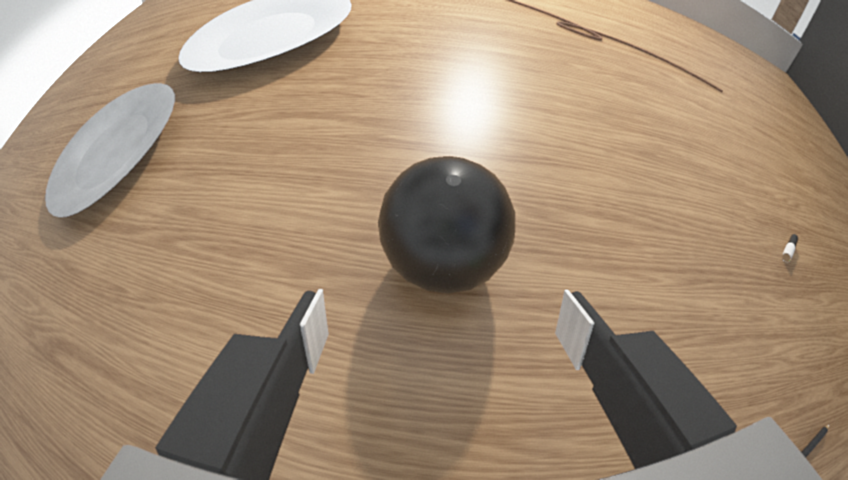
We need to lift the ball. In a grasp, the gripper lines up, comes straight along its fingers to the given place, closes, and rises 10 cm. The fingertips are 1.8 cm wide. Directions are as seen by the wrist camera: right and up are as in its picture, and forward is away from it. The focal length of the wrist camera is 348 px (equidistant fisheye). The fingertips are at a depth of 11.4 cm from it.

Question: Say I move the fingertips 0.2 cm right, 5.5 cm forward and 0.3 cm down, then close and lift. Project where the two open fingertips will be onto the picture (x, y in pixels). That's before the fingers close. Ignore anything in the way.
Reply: [361, 295] and [523, 295]

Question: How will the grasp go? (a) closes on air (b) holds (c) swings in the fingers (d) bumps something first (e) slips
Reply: e

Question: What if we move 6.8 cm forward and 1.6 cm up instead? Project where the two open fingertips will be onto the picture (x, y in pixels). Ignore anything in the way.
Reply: [360, 256] and [512, 257]

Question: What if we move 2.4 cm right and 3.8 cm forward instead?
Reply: [402, 295] and [575, 292]

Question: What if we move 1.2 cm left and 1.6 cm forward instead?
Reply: [309, 302] and [516, 305]
